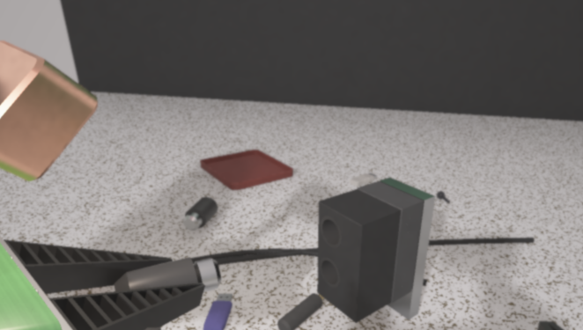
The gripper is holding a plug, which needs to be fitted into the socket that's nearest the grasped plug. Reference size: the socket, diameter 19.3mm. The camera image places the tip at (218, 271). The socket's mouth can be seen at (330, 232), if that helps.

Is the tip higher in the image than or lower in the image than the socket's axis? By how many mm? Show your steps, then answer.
Tip at (218, 271), socket at (330, 232)
Gap along the axis ≈ 84.8 mm
Pushed straight in, it lands at (327, 230)
Its miss has a component of 3.0 px toward the top of the picture
Scale that way ≈ 1.38 px/mm
Offset = 3.0 / 1.38 = 2.2 mm
=> higher, 2.2 mm
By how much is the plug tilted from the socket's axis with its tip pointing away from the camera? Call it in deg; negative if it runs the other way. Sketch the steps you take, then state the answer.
If it were straight, the plug would be seen about 71° from end-on
It's seen about 81° from end-on
Its tail end leans 81 - 71 = 10° further from the camera, so its tip points nearer to the camera
=> -10
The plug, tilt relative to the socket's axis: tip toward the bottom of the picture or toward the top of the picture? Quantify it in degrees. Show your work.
Tip at (218, 271)
20 mm back along its center line: (183, 281)
If it were straight, that would be at (185, 284)
The difference has a component of 3.8 px toward the top of the picture
At about 1.74 px/mm, that's 3.8 / 1.74 = 2.2 mm
Its tail end leans asin(2.2 / 20) = 6° that way, so its tip points toward the bottom of the picture
=> down, 6°
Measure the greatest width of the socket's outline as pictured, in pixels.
27 px
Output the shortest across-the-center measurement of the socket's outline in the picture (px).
15 px
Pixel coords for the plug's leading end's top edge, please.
(215, 261)
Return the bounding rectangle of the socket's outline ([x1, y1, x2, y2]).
[322, 219, 339, 244]
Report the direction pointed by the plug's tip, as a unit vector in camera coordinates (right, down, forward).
[0.86, -0.19, 0.47]
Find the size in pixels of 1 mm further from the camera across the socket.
0.8
